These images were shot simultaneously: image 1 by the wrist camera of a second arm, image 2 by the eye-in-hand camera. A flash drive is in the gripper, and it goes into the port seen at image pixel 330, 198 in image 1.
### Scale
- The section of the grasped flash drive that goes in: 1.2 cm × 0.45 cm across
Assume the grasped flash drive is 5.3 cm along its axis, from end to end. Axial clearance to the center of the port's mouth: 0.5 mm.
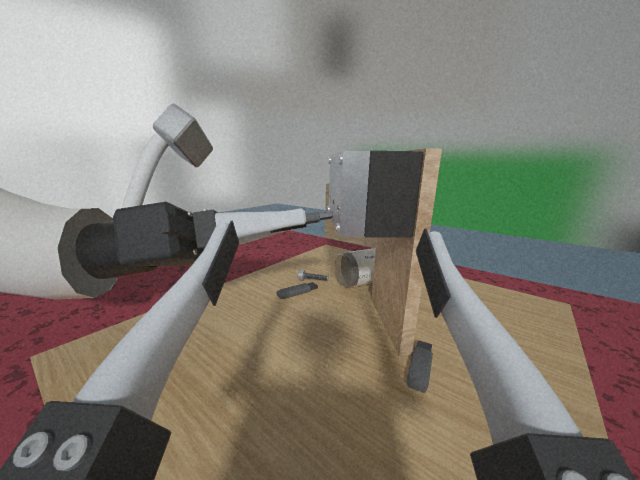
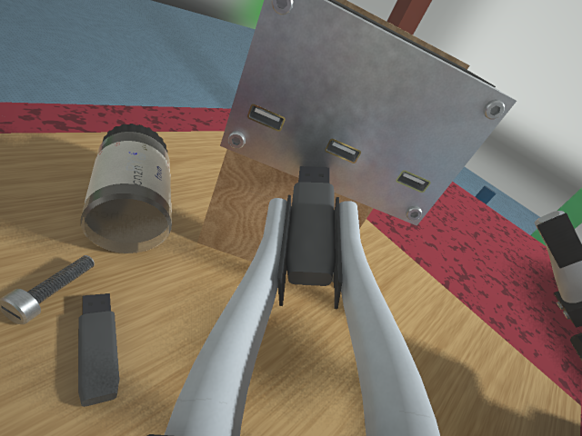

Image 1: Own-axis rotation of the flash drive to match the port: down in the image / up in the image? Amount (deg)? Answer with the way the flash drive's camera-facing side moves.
22° down
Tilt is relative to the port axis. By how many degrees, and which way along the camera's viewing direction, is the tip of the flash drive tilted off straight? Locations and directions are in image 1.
2° away from the camera
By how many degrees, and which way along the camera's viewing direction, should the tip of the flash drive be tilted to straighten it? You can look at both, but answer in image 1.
2° toward the camera
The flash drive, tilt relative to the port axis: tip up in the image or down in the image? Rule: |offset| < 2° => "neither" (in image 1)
up
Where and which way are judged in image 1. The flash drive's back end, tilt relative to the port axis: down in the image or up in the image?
down
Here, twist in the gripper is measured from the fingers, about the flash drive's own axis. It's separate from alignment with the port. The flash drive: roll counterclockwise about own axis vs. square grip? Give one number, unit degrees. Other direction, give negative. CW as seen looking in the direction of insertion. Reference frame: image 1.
0
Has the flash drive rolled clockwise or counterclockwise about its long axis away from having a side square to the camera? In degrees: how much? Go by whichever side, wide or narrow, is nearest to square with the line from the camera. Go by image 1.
Hard to tell from this view: probably between 14° clockwise and 22° counterclockwise. I'd look again from closer, or from another side.
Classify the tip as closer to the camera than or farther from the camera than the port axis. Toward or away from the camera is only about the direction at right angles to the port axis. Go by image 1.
closer
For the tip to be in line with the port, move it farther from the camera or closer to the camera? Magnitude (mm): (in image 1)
23.1 mm farther
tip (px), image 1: [331, 215]
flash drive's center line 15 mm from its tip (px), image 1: [315, 217]
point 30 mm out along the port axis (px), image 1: [300, 197]
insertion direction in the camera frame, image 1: [1.00, 0.00, 0.05]
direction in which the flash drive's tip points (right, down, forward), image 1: [0.98, -0.17, 0.07]
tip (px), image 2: [314, 171]
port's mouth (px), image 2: [266, 117]
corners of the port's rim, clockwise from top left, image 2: [252, 105], [284, 118], [279, 130], [248, 117]
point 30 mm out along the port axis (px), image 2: [252, 150]
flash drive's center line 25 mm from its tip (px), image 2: [312, 213]
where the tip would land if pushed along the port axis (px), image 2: [314, 170]
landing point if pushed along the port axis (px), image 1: [332, 215]
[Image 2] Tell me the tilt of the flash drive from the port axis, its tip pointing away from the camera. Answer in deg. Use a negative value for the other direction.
-9
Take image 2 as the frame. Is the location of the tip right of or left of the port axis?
right
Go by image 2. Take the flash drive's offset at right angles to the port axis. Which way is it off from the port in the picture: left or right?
Right
